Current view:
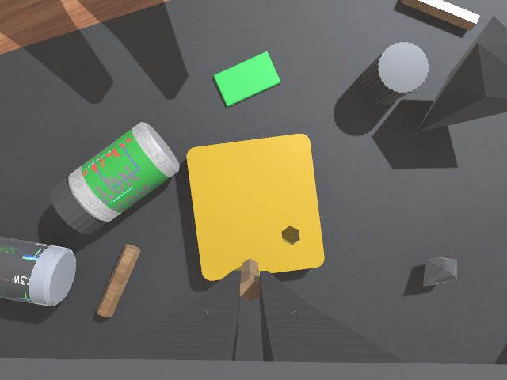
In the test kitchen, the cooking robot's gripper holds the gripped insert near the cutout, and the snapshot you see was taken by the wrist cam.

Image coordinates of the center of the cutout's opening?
(290, 235)
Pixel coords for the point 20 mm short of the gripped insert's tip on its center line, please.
(250, 276)
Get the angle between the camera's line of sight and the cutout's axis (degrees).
10
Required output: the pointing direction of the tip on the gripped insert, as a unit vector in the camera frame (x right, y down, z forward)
[0.00, -0.03, 1.00]
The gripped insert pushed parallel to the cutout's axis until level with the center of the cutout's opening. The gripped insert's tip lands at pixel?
(250, 264)
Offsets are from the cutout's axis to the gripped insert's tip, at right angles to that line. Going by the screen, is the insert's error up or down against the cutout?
The error is down on the screen.
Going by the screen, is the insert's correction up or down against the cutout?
The correction is up on the screen.
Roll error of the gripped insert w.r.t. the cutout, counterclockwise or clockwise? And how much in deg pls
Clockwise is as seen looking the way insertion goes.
8° clockwise
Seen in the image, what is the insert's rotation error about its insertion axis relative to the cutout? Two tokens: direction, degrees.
clockwise 8
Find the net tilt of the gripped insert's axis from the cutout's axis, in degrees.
0
